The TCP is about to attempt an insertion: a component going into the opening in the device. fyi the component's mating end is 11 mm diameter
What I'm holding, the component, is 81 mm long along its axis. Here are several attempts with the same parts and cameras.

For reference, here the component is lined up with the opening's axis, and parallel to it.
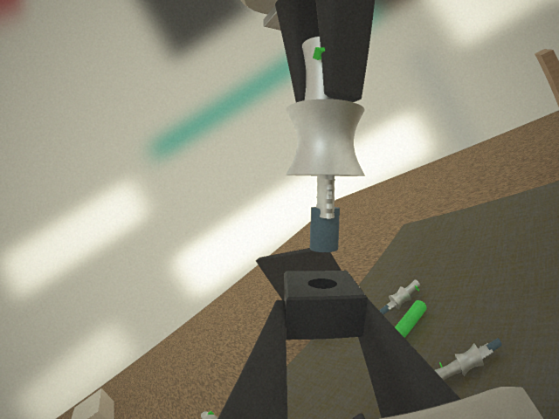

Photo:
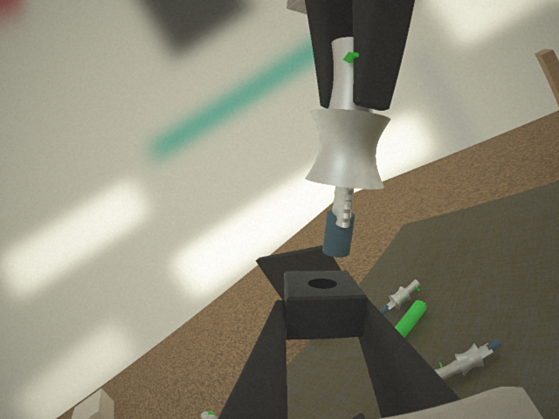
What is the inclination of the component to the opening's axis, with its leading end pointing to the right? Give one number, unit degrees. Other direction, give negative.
-5
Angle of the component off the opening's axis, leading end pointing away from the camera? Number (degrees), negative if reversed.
7
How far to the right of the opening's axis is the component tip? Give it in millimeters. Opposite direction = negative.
4.7
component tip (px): (335, 252)
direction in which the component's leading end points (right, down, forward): [-0.07, 0.97, 0.23]
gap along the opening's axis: 12.0 mm

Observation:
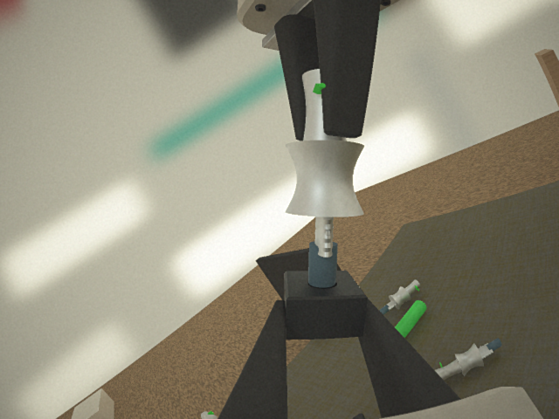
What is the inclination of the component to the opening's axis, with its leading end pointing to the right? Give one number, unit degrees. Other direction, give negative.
0
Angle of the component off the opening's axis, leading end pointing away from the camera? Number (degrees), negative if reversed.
0
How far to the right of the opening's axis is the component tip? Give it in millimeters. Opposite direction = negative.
-0.3
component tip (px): (321, 282)
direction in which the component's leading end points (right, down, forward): [-0.01, 1.00, 0.09]
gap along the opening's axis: 0.1 mm

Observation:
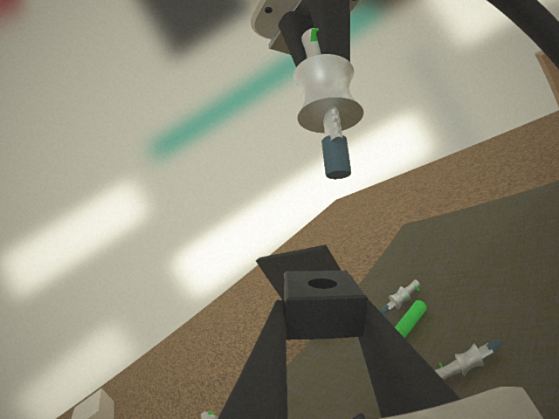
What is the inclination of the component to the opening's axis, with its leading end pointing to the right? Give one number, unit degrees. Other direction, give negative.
6
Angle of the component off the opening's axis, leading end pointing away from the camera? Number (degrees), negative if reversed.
-19
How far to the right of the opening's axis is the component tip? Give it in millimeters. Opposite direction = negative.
5.1
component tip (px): (338, 175)
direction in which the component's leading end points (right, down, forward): [0.05, 0.97, -0.24]
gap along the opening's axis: 42.7 mm

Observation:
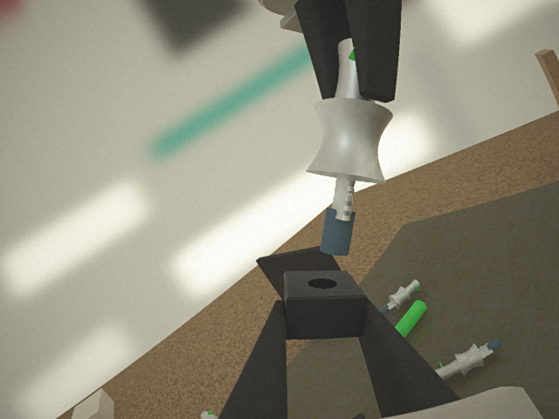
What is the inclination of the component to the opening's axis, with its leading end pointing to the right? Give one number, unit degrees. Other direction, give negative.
-7
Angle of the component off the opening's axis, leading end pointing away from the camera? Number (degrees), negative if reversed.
-2
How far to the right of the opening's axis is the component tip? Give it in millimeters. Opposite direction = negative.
3.9
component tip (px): (334, 252)
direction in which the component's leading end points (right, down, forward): [-0.14, 0.99, 0.08]
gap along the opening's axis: 13.8 mm

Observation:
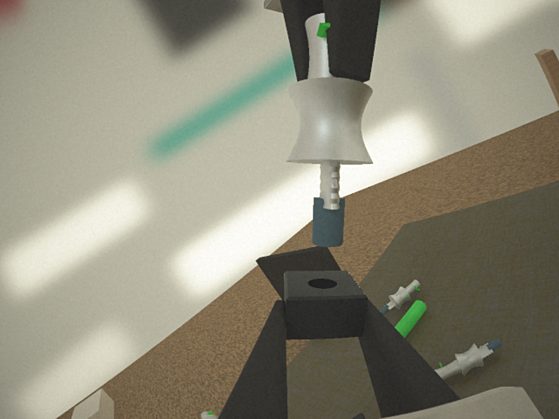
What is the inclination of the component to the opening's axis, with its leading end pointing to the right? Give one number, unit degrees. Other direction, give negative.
-1
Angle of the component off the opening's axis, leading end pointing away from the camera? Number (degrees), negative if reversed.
1
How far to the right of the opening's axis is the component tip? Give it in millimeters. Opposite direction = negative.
1.1
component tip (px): (327, 243)
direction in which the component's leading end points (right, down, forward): [-0.02, 0.99, 0.11]
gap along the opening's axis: 18.3 mm

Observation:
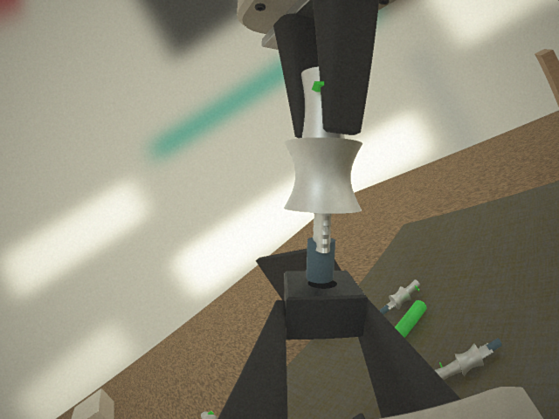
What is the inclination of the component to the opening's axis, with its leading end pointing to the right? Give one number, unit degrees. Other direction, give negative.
0
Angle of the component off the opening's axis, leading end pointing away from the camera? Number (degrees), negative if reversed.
1
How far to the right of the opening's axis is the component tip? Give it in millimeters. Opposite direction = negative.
-1.2
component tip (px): (319, 278)
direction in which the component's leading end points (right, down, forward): [-0.01, 0.99, 0.11]
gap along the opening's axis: 1.4 mm

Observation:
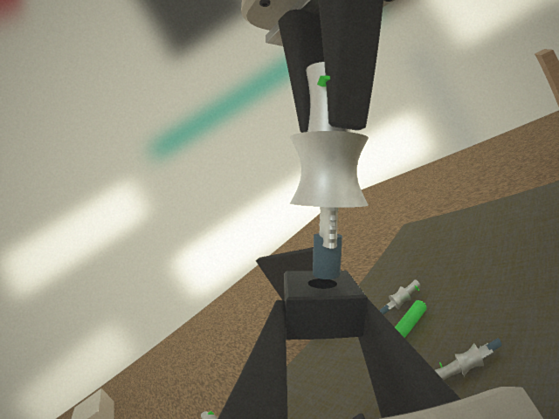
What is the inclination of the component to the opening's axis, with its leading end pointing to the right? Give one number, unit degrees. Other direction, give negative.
0
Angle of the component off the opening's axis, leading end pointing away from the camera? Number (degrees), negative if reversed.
0
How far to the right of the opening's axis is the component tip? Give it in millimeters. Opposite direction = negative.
1.4
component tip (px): (326, 275)
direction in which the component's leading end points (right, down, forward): [-0.01, 1.00, 0.09]
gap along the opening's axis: 3.3 mm
